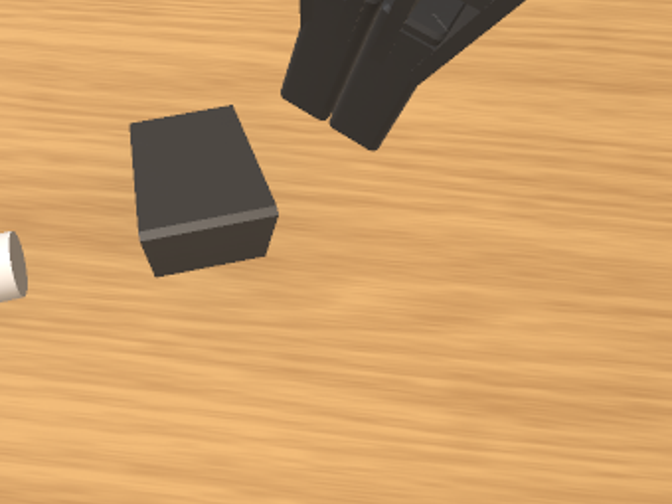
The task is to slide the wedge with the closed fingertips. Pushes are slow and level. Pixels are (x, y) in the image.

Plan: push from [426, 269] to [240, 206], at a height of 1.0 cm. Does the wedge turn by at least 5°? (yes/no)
no
